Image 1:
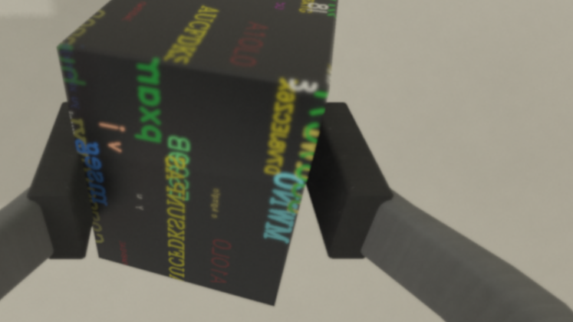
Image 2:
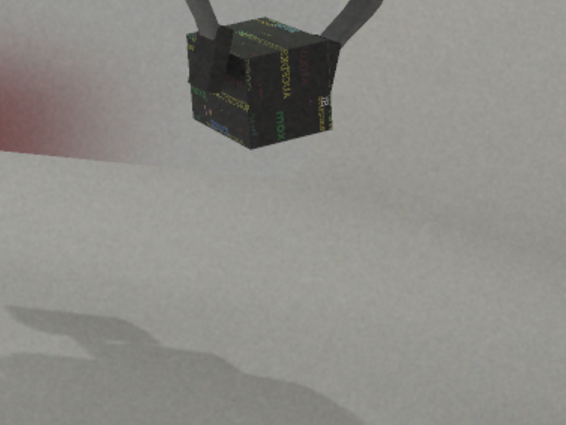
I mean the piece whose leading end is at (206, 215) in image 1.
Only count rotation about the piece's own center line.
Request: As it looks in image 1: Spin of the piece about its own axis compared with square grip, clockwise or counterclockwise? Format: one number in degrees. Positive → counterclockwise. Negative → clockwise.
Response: -18
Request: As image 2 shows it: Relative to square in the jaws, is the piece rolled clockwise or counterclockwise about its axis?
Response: counterclockwise
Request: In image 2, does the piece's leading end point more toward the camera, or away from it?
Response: toward
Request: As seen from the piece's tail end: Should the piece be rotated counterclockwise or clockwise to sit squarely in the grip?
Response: counterclockwise
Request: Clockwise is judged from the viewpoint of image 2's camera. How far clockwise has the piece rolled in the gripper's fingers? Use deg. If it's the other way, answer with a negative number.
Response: -18
